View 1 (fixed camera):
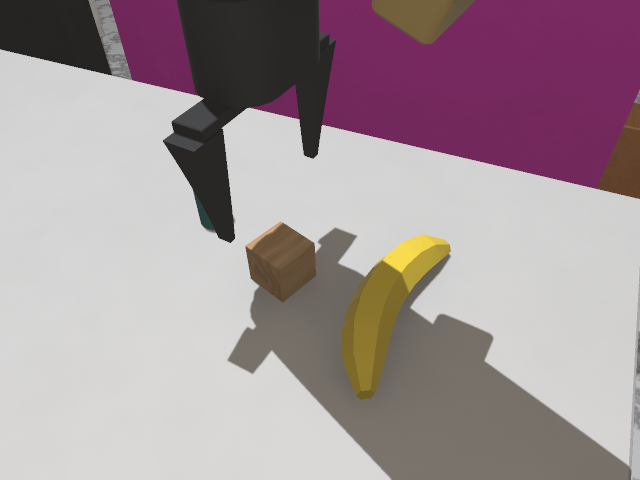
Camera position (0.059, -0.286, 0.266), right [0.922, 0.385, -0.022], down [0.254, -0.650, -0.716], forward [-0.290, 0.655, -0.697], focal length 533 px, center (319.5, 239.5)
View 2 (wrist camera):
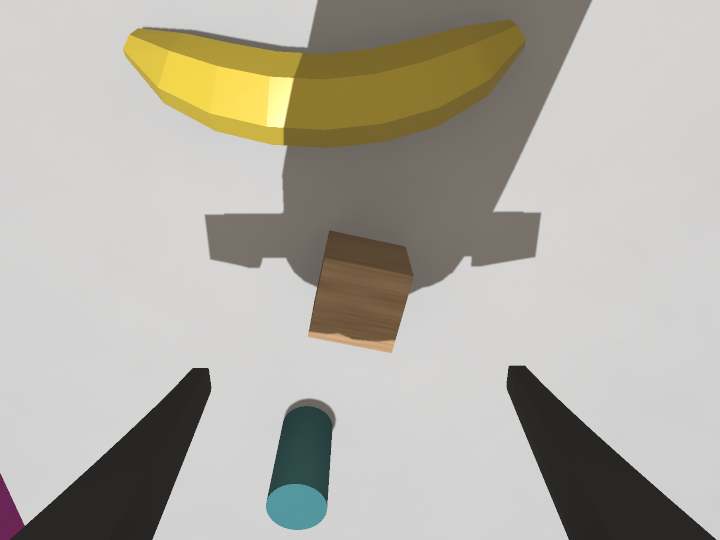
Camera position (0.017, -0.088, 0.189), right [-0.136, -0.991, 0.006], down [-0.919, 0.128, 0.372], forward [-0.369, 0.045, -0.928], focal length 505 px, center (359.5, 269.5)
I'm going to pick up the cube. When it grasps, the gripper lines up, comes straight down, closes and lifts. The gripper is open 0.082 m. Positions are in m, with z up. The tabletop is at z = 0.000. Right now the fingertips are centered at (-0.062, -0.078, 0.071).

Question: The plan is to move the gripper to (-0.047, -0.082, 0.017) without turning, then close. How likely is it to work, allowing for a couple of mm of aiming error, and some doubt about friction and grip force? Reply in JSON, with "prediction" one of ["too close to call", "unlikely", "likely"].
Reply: {"prediction": "too close to call"}

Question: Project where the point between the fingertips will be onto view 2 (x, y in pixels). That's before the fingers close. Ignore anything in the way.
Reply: (364, 256)
